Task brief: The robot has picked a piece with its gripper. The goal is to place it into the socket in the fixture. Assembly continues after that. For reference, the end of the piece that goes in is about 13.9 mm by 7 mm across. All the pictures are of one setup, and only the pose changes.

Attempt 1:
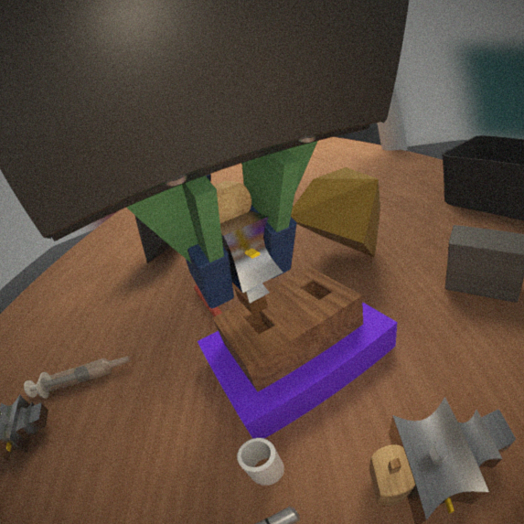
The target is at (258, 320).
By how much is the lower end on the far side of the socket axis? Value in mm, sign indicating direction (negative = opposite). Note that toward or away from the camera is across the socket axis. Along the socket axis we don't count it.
0.0
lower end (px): (253, 304)

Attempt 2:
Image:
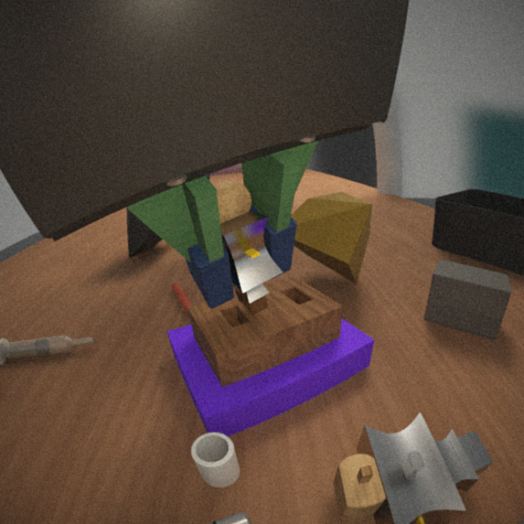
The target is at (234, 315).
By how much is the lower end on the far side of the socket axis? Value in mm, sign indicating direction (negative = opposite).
0.5
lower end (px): (253, 304)

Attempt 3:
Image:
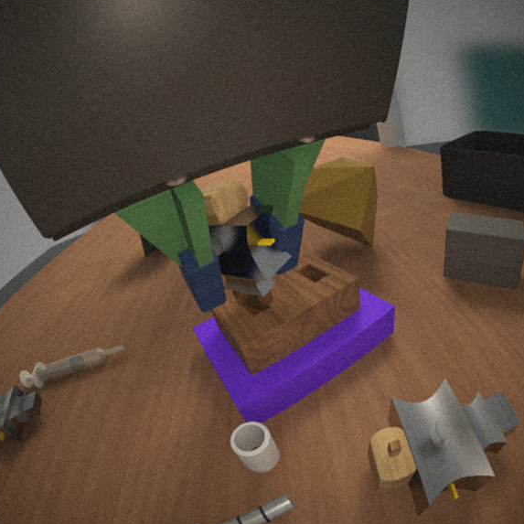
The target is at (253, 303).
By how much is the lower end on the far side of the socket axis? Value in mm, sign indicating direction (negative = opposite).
-2.8
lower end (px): (255, 302)

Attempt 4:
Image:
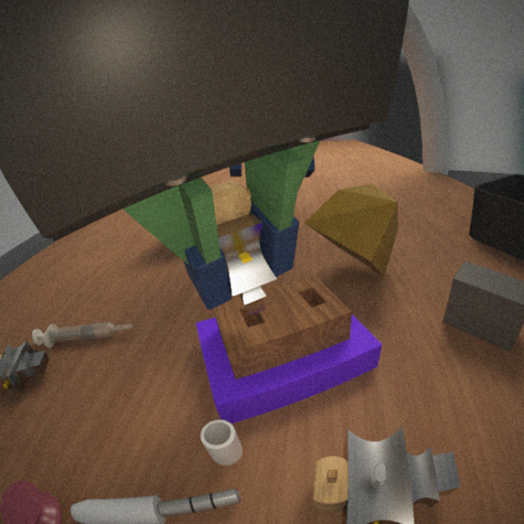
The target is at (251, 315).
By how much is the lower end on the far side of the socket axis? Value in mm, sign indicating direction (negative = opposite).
-8.6
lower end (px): (252, 303)

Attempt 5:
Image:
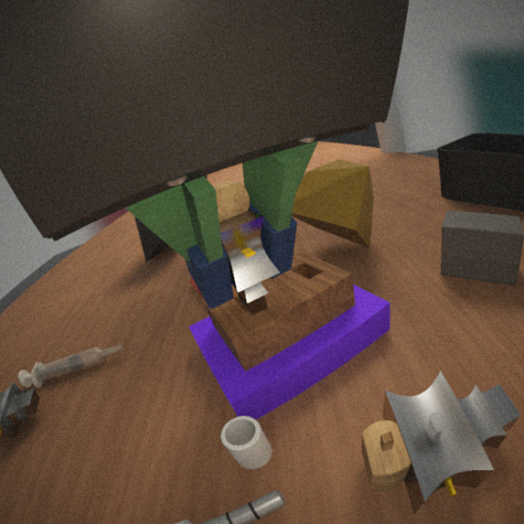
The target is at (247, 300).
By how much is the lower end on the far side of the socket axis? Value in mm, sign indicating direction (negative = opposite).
-5.1
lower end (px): (253, 304)

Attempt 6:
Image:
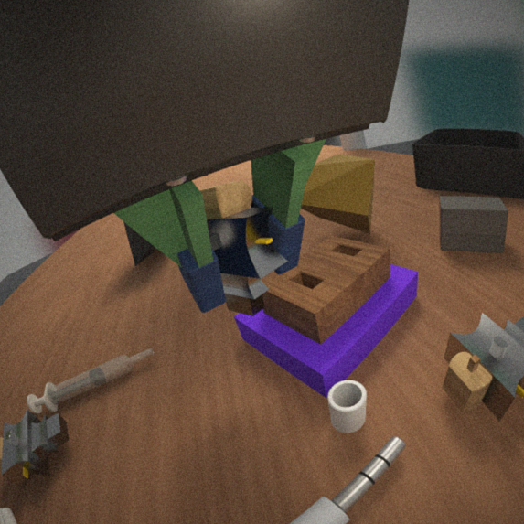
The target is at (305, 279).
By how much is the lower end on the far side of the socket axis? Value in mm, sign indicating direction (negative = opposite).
-14.4
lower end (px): (246, 309)

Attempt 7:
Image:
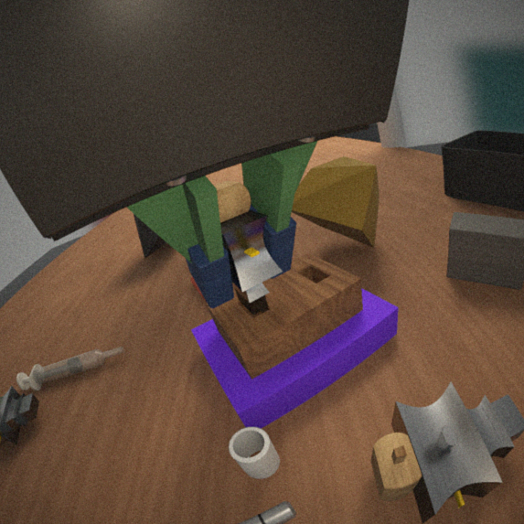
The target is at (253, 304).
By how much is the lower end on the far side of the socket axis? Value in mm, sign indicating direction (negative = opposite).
-0.1
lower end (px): (253, 304)

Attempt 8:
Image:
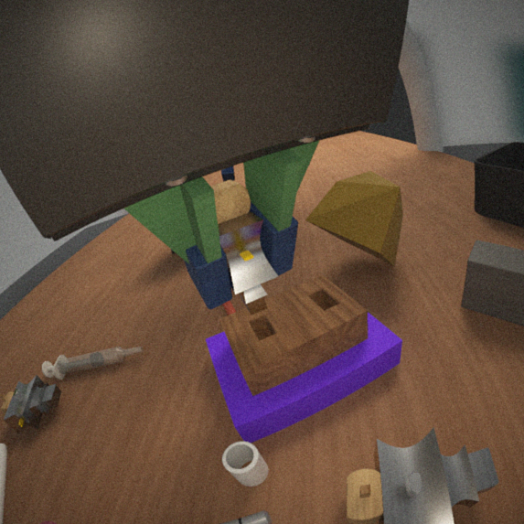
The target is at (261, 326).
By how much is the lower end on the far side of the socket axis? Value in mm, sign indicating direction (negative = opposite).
0.2
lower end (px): (253, 303)
